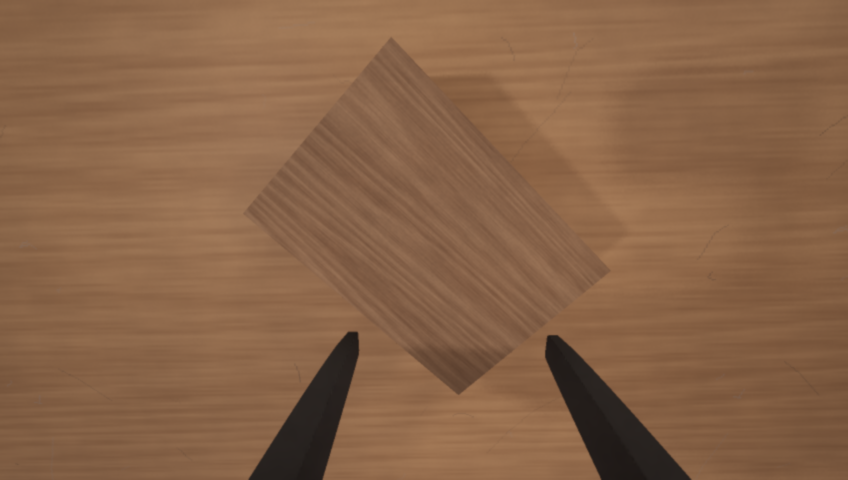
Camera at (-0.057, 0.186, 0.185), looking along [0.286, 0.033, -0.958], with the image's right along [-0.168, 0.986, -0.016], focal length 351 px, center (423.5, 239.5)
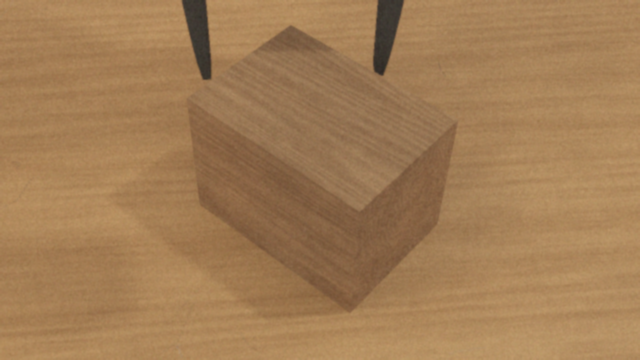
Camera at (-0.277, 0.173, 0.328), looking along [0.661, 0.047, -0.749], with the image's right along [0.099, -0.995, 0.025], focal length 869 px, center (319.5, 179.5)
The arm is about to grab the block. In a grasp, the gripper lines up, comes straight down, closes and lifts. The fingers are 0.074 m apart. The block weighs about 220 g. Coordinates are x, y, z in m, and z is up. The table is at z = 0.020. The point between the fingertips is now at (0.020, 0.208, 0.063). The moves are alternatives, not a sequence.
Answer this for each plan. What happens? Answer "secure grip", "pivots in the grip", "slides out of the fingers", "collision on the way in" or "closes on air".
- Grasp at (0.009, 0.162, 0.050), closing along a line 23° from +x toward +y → collision on the way in
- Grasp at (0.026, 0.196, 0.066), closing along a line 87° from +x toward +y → slides out of the fingers
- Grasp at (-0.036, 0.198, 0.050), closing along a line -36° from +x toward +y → collision on the way in
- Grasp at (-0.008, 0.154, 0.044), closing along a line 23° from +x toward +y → slides out of the fingers
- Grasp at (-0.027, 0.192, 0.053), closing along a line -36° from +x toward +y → secure grip
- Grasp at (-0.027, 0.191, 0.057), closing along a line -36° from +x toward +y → secure grip
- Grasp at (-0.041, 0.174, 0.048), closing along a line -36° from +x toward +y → secure grip
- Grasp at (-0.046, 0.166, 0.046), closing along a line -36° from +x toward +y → secure grip
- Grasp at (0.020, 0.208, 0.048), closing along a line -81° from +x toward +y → slides out of the fingers
